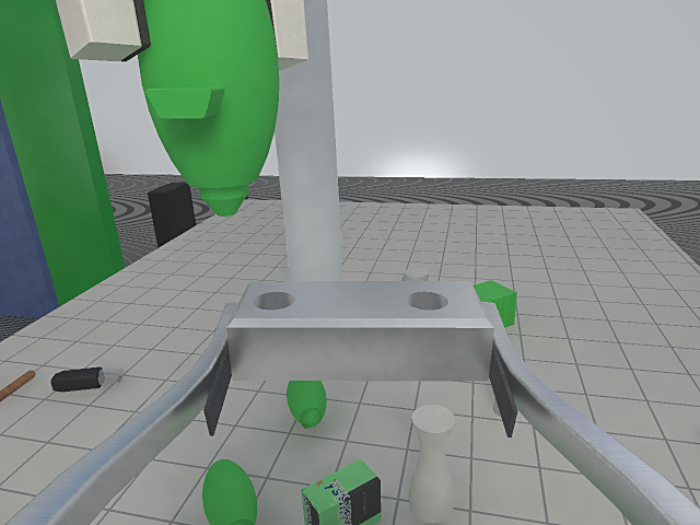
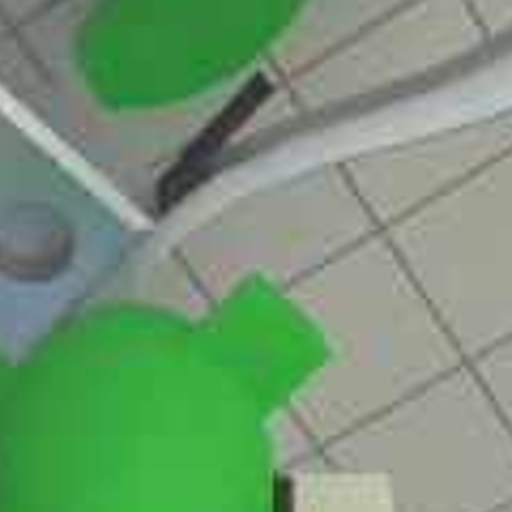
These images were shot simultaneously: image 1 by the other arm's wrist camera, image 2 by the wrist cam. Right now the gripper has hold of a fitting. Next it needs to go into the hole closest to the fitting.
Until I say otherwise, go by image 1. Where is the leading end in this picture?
(226, 213)
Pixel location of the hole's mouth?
(274, 300)
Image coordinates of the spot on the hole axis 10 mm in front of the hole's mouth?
(271, 263)
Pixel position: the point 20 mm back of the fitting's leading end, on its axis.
(216, 117)
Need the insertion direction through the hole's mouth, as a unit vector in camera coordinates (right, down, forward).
[0.01, 0.93, 0.37]
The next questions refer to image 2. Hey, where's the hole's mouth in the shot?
(30, 242)
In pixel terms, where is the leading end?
(127, 337)
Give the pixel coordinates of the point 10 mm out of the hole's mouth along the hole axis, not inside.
(26, 279)
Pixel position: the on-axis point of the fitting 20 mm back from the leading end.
(128, 434)
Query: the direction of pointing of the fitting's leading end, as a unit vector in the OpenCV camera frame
[-0.06, -0.54, 0.84]
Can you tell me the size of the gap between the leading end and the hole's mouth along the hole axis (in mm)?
24.5
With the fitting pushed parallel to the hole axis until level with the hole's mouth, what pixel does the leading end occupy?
(127, 238)
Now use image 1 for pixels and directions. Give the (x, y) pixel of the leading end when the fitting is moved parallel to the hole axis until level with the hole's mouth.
(236, 315)
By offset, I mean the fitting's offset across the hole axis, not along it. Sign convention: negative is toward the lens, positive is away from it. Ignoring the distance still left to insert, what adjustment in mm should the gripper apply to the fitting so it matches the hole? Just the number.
5.8
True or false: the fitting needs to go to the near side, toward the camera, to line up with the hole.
False
